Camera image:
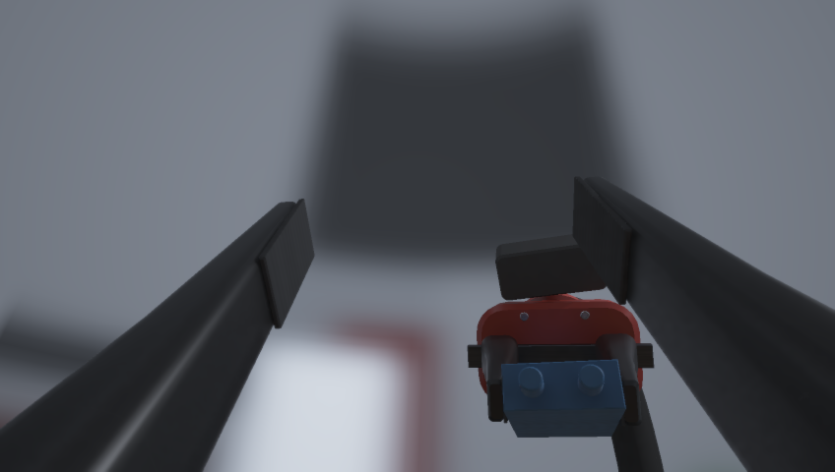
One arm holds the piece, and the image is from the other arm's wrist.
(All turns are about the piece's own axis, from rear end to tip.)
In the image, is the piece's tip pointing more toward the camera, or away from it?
Toward
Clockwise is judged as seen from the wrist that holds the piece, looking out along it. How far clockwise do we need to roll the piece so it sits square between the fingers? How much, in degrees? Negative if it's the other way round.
-2
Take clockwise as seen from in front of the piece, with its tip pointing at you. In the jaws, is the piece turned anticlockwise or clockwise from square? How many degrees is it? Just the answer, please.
2° anticlockwise
